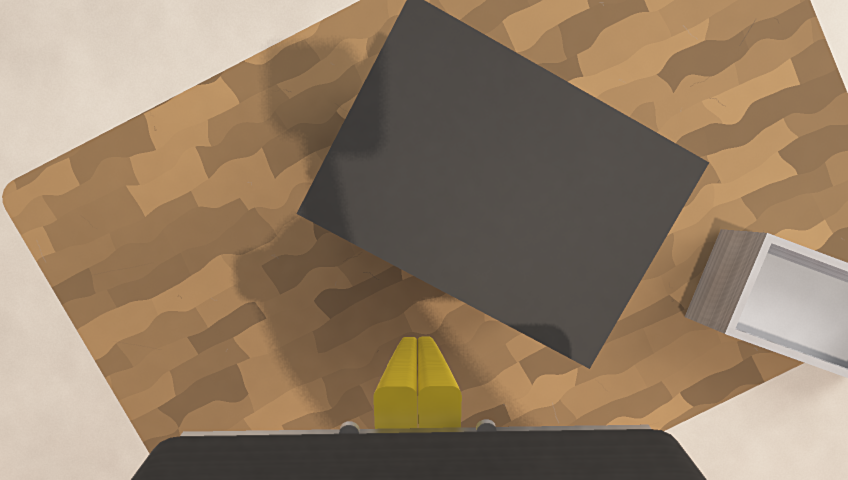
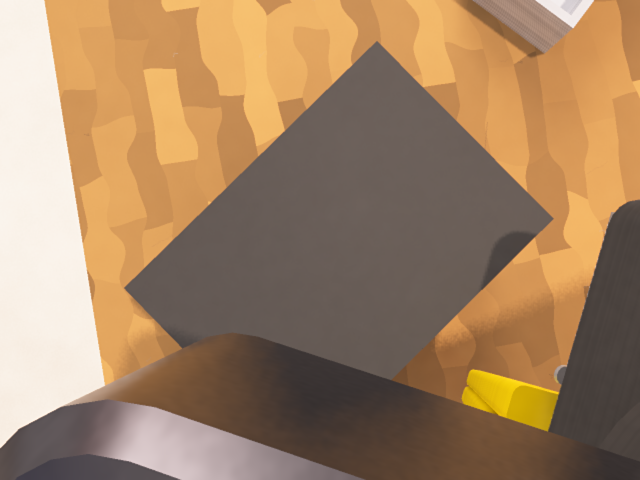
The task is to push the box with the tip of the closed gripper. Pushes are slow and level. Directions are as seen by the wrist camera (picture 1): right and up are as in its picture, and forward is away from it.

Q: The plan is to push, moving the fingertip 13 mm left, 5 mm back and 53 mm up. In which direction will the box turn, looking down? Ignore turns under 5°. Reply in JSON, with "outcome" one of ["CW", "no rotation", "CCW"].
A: {"outcome": "CW"}

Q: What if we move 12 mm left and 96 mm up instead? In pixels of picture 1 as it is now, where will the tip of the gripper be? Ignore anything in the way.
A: (384, 90)

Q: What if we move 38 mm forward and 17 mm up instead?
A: (418, 289)

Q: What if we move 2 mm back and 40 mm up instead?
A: (417, 238)

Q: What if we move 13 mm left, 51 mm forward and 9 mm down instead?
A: (393, 338)

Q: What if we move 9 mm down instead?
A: (417, 368)

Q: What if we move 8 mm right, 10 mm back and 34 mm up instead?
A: (440, 256)

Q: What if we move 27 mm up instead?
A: (417, 273)
